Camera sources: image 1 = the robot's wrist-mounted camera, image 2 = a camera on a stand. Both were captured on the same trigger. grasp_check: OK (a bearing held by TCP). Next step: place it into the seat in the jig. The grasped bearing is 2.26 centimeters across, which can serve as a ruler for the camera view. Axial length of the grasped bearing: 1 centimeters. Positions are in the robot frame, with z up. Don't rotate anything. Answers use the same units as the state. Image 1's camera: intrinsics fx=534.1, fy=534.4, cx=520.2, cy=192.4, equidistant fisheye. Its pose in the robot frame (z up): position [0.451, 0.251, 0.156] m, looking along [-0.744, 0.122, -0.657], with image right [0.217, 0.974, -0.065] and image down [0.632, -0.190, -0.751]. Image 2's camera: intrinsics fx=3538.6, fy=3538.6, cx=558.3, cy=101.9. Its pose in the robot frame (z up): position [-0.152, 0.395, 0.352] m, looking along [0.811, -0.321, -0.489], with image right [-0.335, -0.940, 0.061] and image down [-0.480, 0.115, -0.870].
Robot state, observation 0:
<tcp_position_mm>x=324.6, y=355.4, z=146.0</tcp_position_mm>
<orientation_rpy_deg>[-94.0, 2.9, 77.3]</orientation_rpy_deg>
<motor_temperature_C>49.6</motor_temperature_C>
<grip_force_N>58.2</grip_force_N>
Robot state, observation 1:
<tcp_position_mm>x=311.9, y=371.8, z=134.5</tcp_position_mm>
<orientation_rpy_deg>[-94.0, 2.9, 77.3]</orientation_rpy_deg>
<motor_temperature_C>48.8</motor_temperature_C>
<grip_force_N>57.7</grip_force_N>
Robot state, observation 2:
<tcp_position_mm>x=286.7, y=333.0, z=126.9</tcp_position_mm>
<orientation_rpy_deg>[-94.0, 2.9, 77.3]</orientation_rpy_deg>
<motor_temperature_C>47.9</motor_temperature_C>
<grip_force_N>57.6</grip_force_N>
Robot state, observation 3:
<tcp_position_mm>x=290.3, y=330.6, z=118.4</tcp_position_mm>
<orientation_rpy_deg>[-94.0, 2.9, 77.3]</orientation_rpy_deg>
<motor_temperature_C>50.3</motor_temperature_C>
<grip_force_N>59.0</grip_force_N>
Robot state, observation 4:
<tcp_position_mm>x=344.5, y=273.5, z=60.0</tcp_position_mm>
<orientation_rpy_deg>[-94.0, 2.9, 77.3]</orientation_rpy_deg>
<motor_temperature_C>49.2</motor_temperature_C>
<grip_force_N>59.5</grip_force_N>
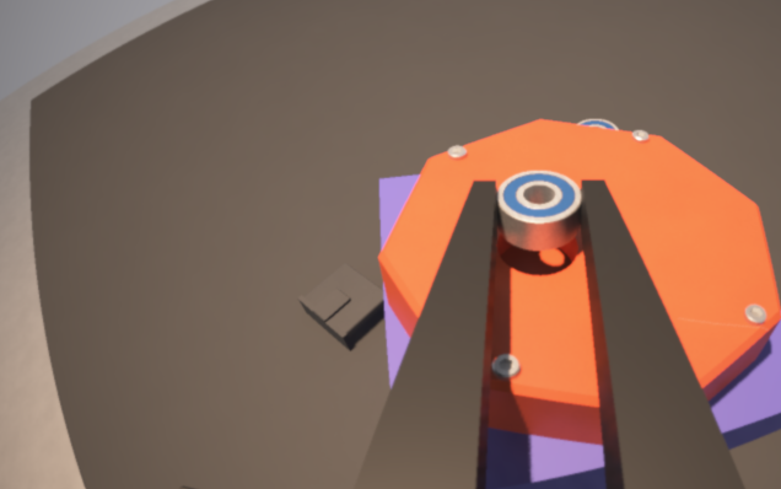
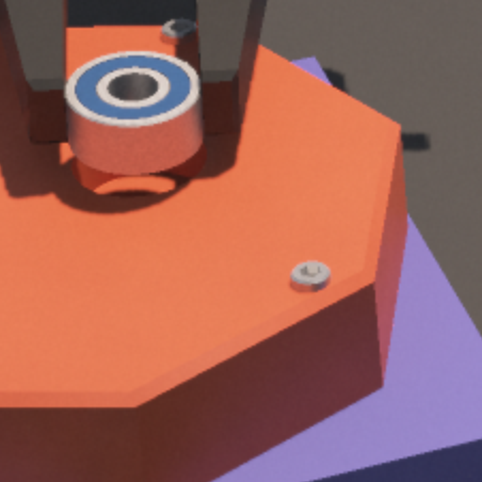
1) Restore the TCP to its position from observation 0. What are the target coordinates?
x=324.6, y=355.4, z=146.0
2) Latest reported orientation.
[-94.0, 2.9, 77.3]
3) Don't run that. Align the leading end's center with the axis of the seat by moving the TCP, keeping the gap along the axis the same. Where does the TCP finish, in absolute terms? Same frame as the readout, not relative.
x=347.1, y=273.0, z=60.1
